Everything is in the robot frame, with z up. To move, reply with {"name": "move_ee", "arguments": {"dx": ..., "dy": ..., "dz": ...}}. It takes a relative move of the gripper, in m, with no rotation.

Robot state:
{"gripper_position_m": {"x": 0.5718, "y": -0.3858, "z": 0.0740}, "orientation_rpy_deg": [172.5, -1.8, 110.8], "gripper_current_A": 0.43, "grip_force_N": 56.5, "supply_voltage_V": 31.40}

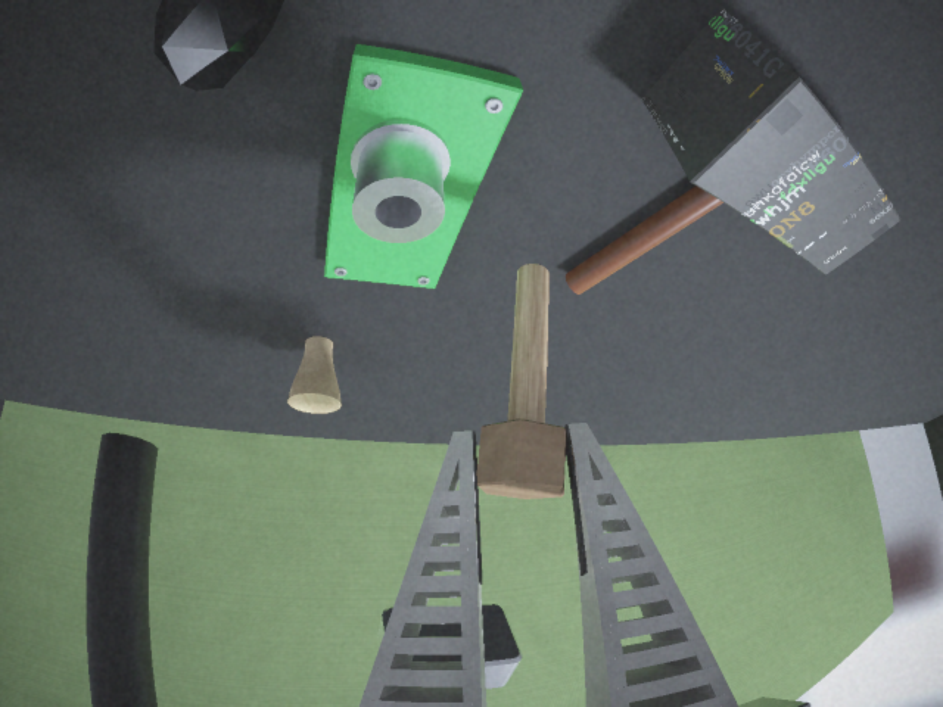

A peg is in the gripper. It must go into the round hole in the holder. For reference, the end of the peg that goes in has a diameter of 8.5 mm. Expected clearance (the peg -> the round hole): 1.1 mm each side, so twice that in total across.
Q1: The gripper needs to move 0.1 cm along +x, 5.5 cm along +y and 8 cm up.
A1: {"name": "move_ee", "arguments": {"dx": 0.0010, "dy": 0.0550, "dz": 0.0800}}
